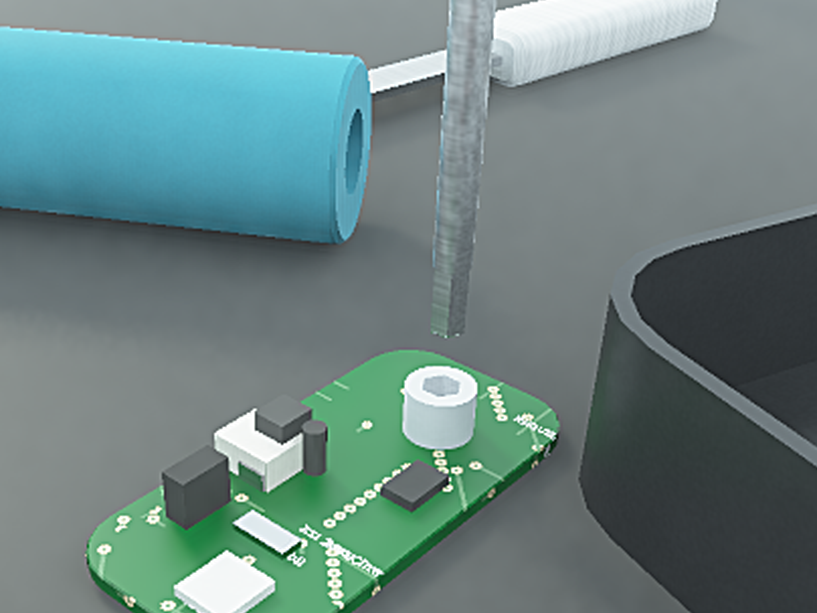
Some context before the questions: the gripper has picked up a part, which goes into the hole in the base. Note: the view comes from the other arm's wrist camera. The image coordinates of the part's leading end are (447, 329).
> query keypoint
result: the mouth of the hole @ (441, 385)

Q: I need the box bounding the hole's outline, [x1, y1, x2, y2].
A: [421, 375, 460, 396]
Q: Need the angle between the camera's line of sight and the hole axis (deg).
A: 57°
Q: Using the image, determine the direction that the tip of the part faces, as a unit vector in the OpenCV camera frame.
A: [-0.01, 0.81, 0.58]
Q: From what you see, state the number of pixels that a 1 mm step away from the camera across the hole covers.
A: 3.8
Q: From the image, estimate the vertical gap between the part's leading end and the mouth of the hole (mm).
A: 7.8 mm
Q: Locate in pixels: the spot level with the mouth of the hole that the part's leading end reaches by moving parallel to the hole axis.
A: (443, 376)
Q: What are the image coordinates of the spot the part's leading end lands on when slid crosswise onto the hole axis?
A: (444, 338)
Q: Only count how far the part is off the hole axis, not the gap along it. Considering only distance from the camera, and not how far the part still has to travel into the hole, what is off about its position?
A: It is too far from the camera
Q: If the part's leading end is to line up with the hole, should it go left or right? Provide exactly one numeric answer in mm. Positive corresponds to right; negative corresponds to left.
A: -0.2
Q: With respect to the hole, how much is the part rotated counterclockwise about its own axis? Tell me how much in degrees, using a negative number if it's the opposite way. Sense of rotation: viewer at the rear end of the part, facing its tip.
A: 5
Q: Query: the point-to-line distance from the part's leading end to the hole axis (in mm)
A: 2.4 mm
